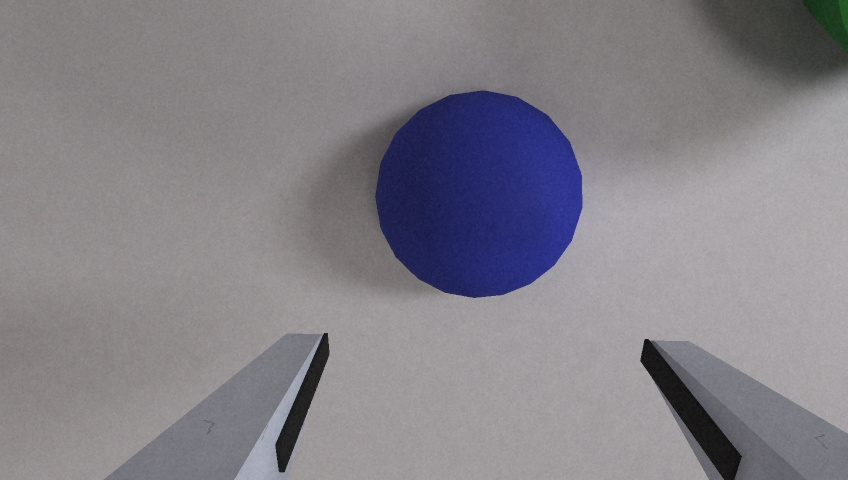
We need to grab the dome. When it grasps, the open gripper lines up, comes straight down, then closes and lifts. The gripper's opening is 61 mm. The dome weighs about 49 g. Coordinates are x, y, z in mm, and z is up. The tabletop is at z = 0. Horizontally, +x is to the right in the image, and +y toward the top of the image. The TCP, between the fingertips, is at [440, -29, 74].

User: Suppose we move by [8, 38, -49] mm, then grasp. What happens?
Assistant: The fingers miss it, and close on air.

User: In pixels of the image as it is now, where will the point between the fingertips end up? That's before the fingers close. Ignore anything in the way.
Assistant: [502, 122]

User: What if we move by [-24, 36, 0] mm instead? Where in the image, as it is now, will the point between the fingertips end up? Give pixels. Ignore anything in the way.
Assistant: [349, 161]

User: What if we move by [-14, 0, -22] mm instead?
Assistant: [415, 293]

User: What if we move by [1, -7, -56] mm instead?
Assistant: [468, 266]

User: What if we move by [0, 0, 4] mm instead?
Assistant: [486, 360]

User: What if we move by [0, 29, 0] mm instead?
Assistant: [491, 201]

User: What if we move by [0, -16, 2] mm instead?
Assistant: [481, 418]

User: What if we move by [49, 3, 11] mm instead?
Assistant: [785, 369]
